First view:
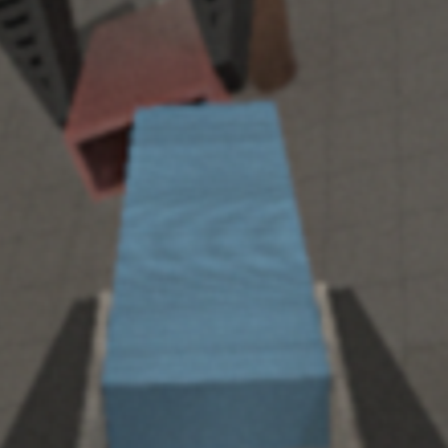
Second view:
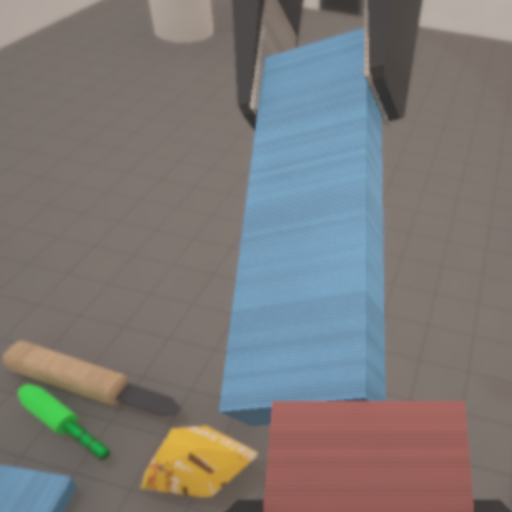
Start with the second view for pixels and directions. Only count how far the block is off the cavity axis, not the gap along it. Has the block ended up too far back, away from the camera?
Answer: Yes
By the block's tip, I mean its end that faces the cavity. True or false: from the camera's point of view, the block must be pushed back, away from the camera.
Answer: False
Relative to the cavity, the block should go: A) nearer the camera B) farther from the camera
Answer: A
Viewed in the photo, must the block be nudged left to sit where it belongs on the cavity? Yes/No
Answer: No
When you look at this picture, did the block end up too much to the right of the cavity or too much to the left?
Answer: left
